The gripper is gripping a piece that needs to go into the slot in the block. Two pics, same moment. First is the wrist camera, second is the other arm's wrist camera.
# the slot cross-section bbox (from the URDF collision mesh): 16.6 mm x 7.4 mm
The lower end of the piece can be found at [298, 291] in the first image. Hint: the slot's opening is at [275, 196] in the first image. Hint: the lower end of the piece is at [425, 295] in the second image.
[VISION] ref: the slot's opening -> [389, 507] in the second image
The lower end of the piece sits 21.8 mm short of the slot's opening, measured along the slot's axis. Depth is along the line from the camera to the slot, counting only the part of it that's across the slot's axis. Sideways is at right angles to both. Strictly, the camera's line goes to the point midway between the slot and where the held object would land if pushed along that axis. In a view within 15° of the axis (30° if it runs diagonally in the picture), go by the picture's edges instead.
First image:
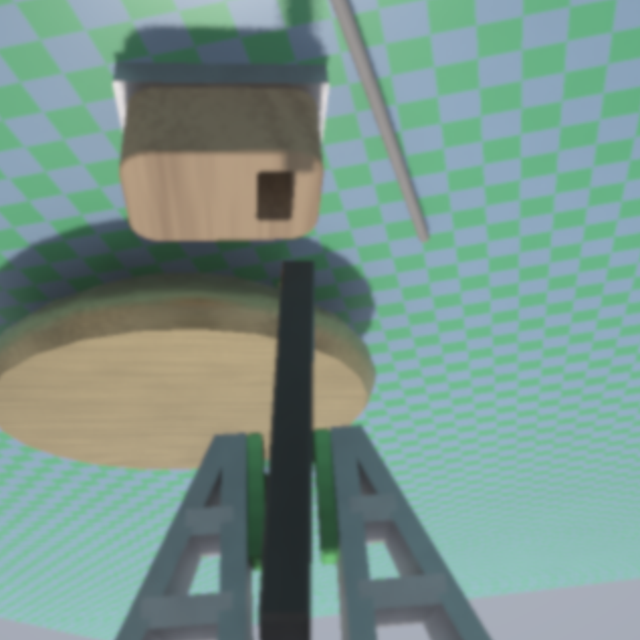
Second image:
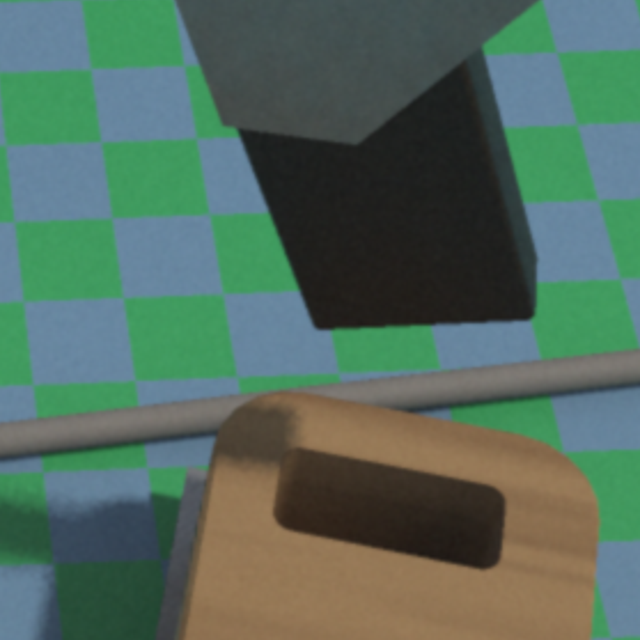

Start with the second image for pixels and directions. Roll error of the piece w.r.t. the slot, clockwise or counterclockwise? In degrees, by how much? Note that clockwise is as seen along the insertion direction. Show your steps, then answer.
Across its leading end, its midline runs from [325, 300] to [528, 290]
Matched to the slot, that would run from [325, 295] to [528, 295]
So it's rolled about 3° counterclockwise
Final answer: Counterclockwise, 3°
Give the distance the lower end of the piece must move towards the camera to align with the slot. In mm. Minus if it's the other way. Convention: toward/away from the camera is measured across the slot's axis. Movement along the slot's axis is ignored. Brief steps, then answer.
The second image: leading end at [425, 295], slot at [389, 507]
The first image: leading end at [298, 291], slot at [275, 196]
Let g be the gap along the axis, d the offset away from the second image's camera, and s the offset to the right in the second image
s ≈ -2.1 mm
In the second image it looks 14.5 mm out along the axis: 0.55 g + 0.84 d + 0.01 s = 14.5
In the first image it looks 16.7 mm out along the axis: 0.8 g + 0.11 d + 0.58 s = 16.7
Solving: g = 22.0 mm, d = 2.9 mm
Final answer: 2.9
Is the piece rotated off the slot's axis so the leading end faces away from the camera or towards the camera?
Away
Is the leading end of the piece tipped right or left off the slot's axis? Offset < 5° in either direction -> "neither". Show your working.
Leading end at [425, 295]
10 mm back along its center line: [398, 212]
If it were straight, that would be at [453, 205]
The difference has a component of 49.7 px left
At about 15.76 px/mm, that's 49.7 / 15.76 = 3.2 mm
Its rear end leans asin(3.2 / 10) = 19° that way, so its leading end points right
Final answer: Right
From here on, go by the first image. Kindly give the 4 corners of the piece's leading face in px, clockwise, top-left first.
[285, 260], [311, 260], [311, 320], [286, 319]
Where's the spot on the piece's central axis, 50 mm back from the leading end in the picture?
[288, 567]
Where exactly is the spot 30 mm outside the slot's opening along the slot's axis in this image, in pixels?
[281, 338]
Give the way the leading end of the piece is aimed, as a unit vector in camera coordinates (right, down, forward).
[-0.02, -0.56, 0.83]
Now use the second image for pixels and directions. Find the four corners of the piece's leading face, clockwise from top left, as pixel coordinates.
[327, 273], [529, 262], [527, 318], [323, 327]
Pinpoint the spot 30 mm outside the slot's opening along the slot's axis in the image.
[468, 266]
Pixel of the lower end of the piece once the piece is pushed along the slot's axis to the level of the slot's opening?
[372, 465]
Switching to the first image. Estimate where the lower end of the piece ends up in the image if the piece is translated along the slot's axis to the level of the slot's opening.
[292, 191]
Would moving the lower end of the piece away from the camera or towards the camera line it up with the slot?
Away
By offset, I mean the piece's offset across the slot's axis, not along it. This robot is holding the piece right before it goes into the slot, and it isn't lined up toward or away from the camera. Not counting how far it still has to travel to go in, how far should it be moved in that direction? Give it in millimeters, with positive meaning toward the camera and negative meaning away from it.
-1.4 mm
